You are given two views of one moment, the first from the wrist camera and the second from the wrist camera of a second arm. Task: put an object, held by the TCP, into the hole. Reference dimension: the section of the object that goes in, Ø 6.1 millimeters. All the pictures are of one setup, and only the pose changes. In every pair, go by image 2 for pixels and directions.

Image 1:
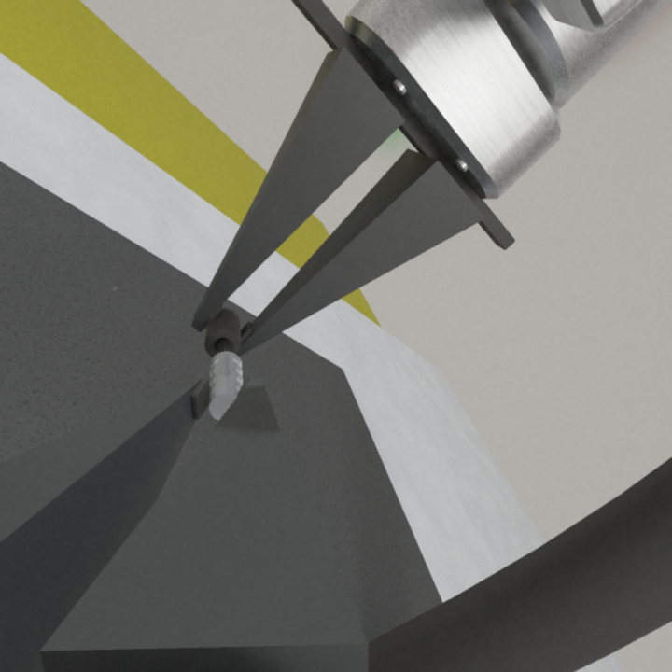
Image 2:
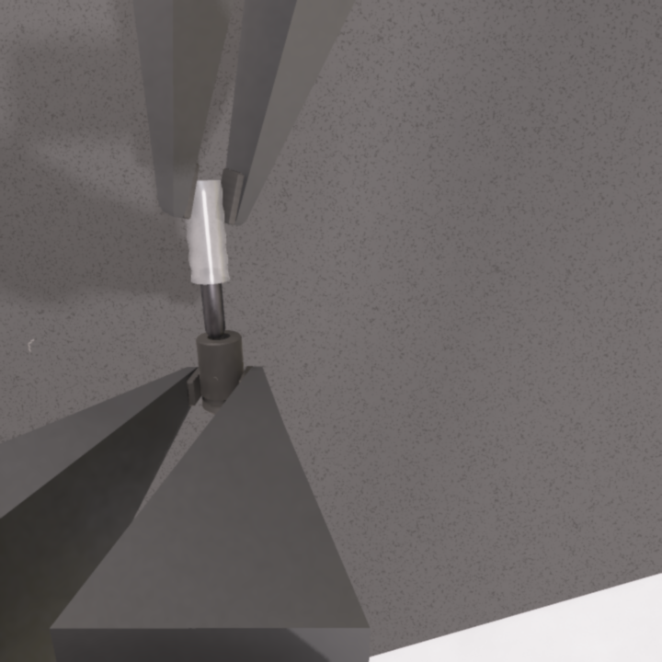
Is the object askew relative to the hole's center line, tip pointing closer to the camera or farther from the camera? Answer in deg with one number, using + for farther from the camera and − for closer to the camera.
0
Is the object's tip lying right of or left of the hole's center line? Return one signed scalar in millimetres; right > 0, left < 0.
-0.8
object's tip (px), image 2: [216, 336]
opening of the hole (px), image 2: [218, 336]

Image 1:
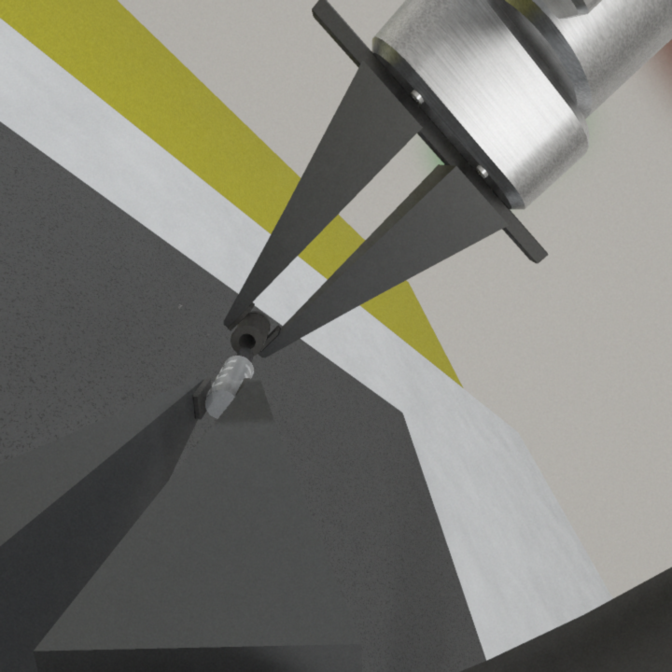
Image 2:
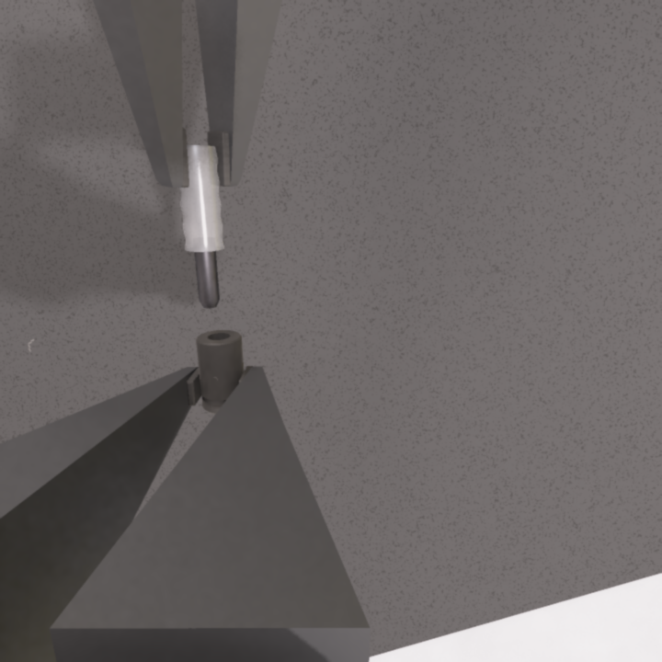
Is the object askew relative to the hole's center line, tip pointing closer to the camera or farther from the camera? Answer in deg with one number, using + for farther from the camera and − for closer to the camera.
0
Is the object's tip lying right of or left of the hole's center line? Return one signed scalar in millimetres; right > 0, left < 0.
-1.8
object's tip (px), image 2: [210, 306]
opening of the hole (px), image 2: [218, 336]

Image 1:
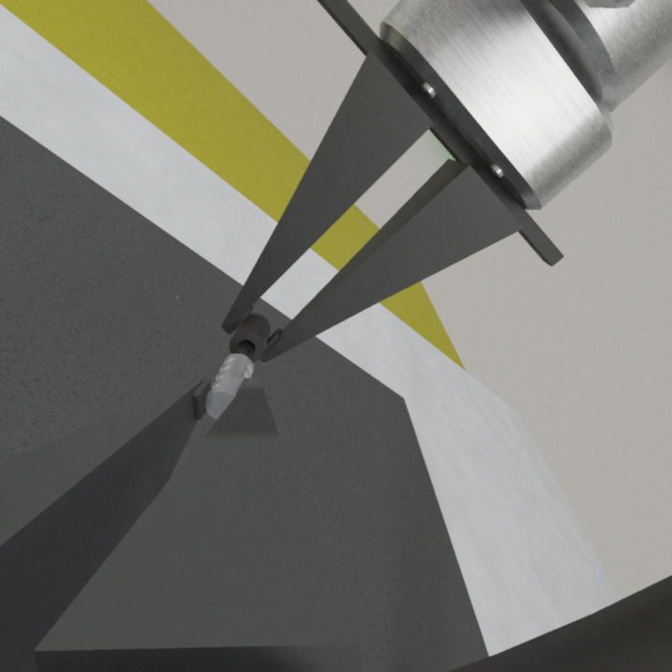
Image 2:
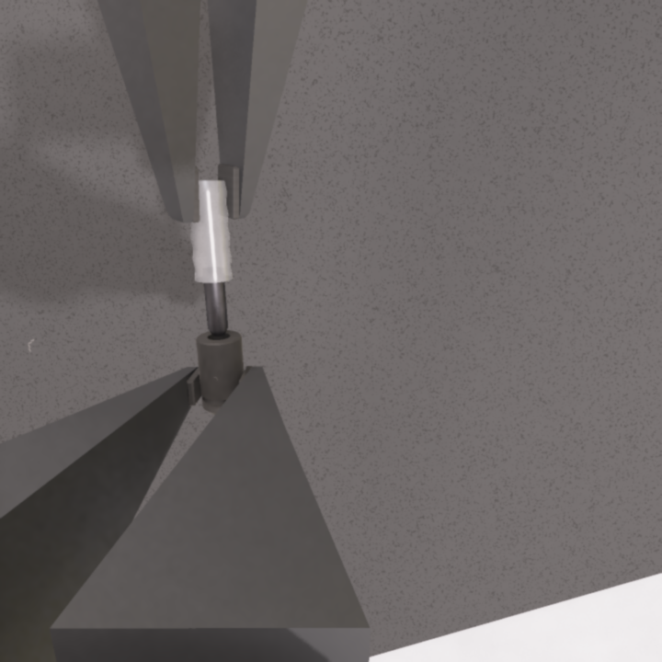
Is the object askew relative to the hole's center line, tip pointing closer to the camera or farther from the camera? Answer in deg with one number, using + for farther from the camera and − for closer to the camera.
0
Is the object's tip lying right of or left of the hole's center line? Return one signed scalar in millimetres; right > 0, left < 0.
0.0
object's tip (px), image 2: [218, 334]
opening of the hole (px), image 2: [218, 336]
